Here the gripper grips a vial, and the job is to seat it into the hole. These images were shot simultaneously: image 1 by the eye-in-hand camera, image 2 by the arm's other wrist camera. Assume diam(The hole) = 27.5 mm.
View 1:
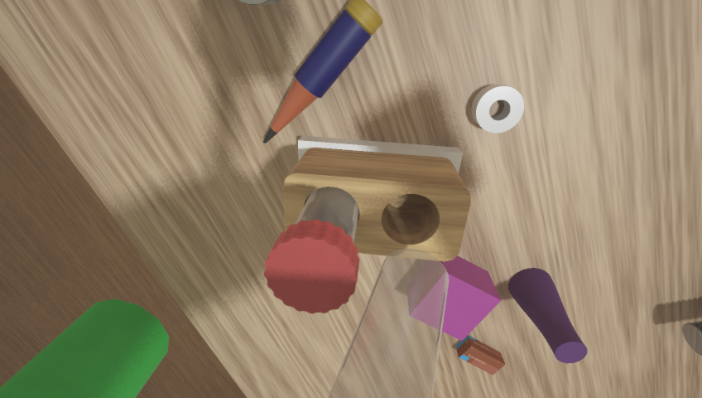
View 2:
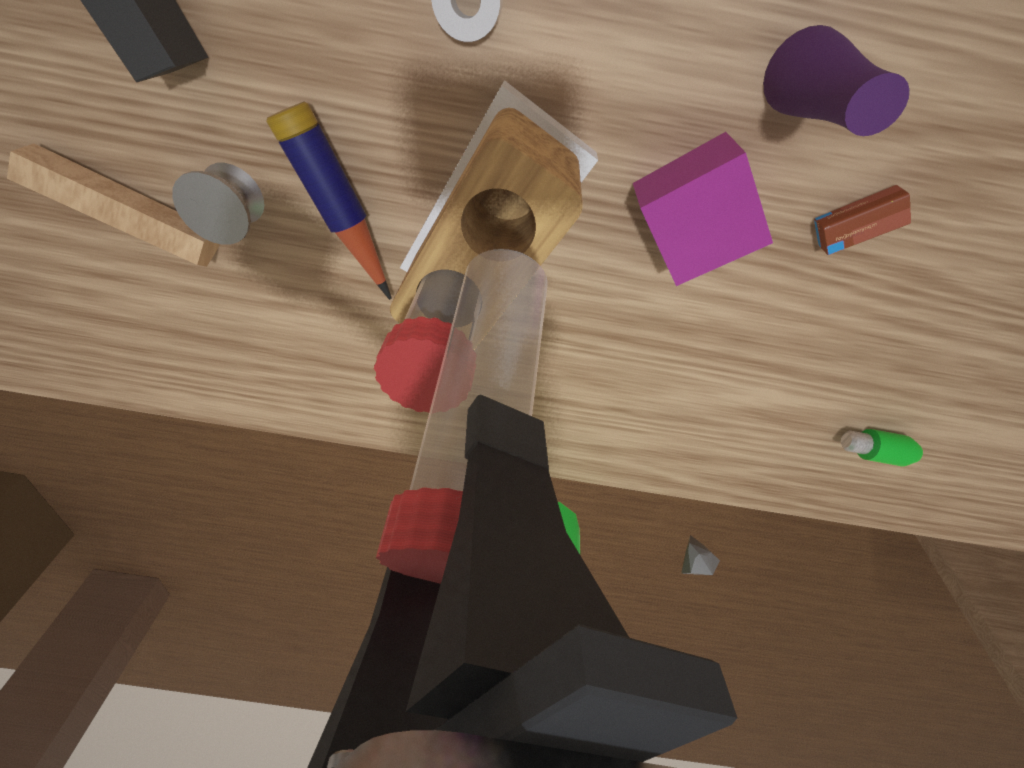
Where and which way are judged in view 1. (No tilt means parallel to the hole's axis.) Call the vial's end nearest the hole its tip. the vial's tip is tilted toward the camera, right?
yes
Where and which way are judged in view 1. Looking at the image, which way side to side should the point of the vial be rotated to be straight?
Left
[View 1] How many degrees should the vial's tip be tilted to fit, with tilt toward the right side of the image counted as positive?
-15°
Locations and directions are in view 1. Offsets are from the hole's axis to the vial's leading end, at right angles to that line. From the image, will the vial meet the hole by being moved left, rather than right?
No
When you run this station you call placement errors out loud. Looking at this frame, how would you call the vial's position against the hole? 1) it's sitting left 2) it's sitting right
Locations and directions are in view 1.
1
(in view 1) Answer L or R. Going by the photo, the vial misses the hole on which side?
L
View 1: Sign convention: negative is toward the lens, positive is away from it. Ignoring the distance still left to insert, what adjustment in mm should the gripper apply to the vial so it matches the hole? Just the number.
-6.6
